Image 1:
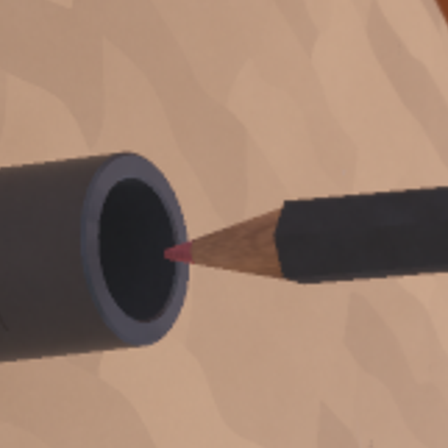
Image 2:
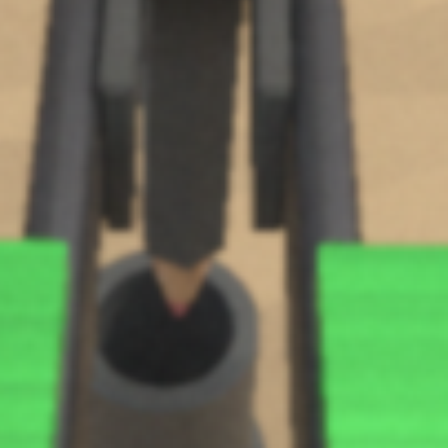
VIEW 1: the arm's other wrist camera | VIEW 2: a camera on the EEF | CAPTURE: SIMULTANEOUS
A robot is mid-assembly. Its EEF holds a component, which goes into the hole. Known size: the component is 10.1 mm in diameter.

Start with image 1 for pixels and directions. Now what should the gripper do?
It's lined up and straight, so slide it straight in.
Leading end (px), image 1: (166, 254)
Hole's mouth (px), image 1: (141, 248)
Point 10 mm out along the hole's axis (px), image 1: (225, 238)
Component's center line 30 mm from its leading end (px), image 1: (421, 231)
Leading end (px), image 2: (179, 310)
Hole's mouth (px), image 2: (164, 323)
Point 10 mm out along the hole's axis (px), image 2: (164, 271)
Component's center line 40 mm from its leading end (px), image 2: (189, 83)
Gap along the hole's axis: 2.1 mm
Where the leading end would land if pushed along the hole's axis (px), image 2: (178, 321)
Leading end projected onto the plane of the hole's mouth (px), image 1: (148, 256)
